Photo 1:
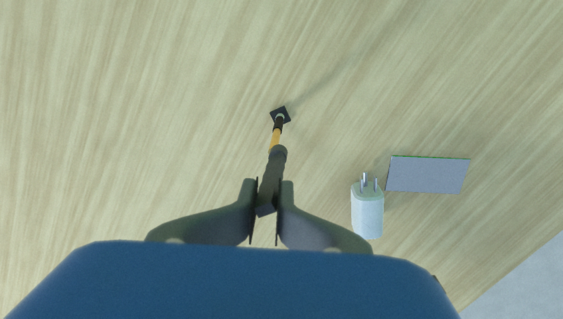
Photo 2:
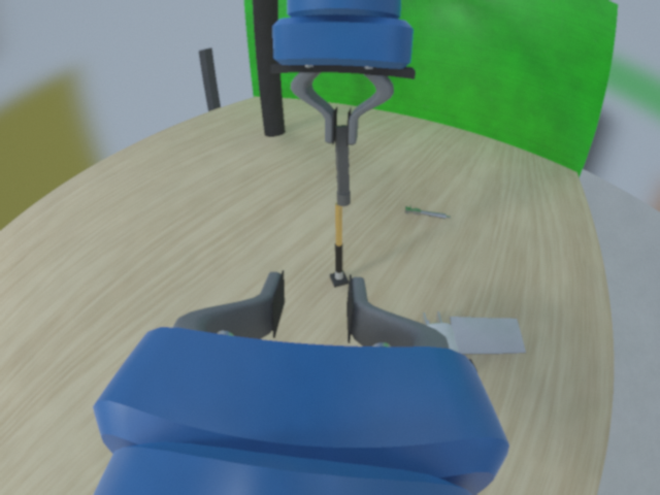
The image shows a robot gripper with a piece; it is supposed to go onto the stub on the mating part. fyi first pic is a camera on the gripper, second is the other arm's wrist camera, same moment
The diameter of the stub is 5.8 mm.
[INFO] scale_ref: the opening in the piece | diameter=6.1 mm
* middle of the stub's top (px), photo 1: [272, 152]
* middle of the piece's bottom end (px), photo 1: [279, 152]
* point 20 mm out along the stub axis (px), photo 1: [269, 166]
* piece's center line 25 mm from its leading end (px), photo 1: [274, 169]
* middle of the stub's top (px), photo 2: [338, 203]
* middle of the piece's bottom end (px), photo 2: [343, 203]
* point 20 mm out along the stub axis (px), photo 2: [338, 181]
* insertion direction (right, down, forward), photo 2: [0.02, 0.75, 0.66]
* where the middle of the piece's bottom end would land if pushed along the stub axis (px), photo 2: [343, 203]
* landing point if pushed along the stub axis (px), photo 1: [279, 151]
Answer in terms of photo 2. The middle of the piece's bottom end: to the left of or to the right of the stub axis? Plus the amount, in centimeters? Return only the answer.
0.40 cm right
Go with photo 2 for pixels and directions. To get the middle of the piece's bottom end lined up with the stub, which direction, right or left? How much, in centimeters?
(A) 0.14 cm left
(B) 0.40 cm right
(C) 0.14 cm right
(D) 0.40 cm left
D
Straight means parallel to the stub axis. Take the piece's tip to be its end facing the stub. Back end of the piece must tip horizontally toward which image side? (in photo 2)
Right
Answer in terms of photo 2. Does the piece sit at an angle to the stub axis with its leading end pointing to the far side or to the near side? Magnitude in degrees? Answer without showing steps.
1° to the near side
